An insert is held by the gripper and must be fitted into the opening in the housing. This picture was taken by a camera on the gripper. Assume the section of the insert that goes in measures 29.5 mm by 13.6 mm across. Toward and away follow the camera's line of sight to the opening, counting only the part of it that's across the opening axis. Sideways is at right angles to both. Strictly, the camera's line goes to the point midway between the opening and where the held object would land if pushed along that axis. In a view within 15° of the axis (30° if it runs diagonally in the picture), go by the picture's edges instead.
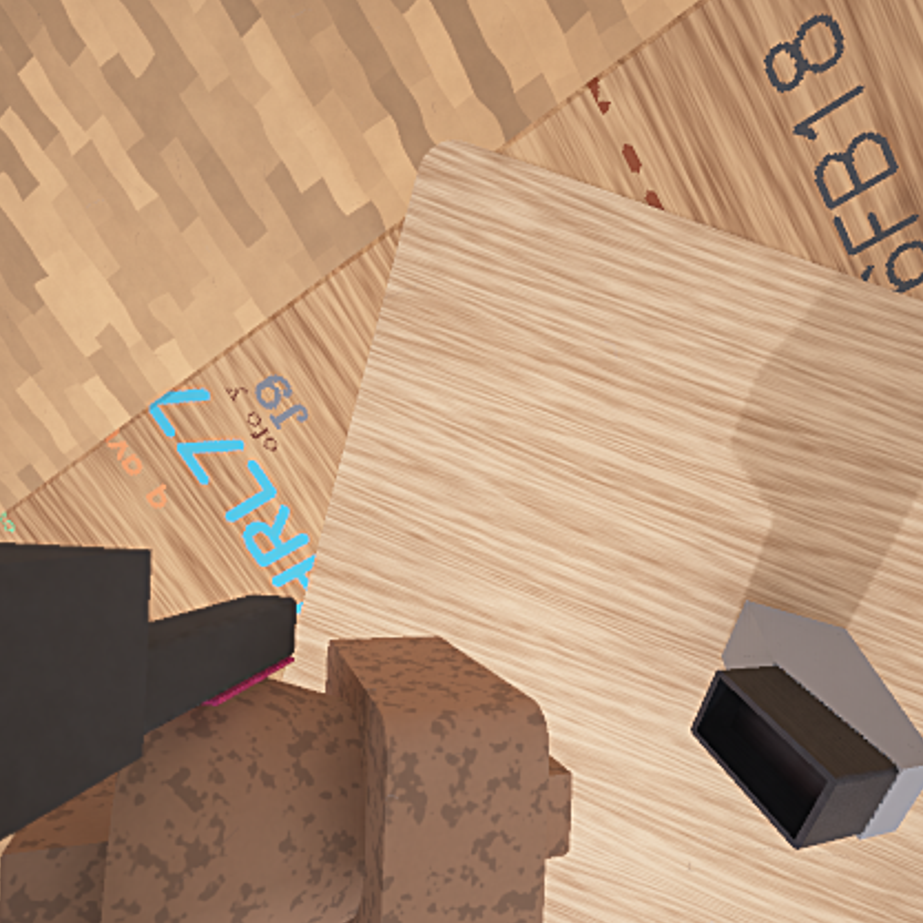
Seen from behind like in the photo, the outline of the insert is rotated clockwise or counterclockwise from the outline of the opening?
counterclockwise

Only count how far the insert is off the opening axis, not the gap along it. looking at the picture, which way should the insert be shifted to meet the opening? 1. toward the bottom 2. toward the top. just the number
1

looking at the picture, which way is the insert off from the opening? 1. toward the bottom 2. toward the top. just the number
2

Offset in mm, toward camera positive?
7 mm

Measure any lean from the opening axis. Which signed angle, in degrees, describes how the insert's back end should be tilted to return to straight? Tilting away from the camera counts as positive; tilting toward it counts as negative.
-4°

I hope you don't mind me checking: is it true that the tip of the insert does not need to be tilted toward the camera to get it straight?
Yes

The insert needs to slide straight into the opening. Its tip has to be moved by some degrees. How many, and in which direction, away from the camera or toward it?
4 degrees, away from the camera.
